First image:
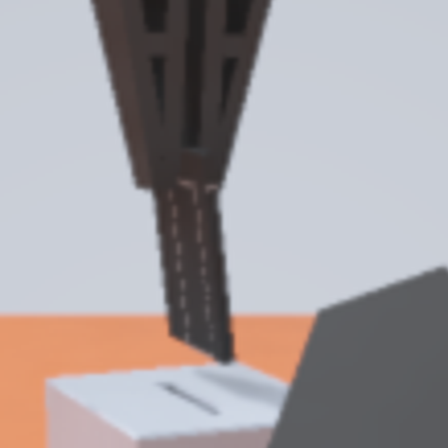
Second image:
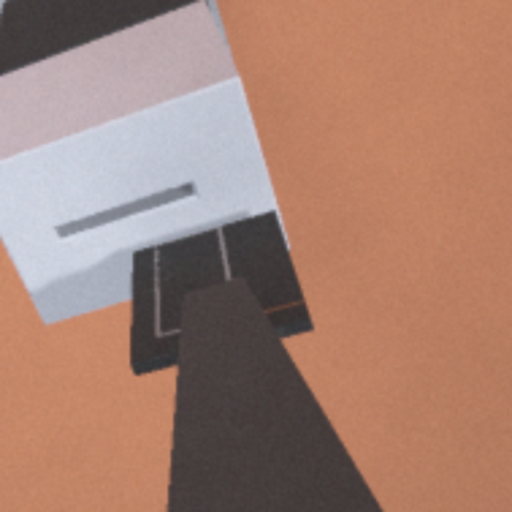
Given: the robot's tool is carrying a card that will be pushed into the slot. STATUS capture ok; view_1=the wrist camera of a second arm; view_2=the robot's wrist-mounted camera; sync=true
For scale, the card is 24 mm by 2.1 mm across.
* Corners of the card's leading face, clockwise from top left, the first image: (169, 336), (180, 334), (236, 363), (223, 366)
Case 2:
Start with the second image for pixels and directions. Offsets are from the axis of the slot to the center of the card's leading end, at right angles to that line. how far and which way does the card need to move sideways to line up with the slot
12 mm left
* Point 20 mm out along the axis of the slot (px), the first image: (191, 264)
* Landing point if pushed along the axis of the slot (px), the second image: (200, 220)
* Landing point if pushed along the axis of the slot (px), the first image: (201, 380)
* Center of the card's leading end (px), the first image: (201, 349)
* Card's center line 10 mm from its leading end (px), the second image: (208, 265)
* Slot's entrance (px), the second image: (123, 213)
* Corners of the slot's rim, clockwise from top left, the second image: (54, 229), (191, 184), (195, 196), (59, 241)
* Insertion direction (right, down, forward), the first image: [0.01, 0.96, 0.27]
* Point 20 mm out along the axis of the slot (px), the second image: (131, 283)
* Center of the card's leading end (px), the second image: (204, 236)
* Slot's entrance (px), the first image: (193, 396)
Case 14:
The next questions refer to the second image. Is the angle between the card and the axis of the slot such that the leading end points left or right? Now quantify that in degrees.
Right, 3 degrees
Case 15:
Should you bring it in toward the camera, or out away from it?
In toward the camera
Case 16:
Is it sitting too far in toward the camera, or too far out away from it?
Too far out away from it
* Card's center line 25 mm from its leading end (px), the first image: (184, 192)
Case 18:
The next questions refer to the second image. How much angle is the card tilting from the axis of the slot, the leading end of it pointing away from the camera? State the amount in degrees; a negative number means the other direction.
6
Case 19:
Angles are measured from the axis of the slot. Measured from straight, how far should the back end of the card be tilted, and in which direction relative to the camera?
6°, away from the camera
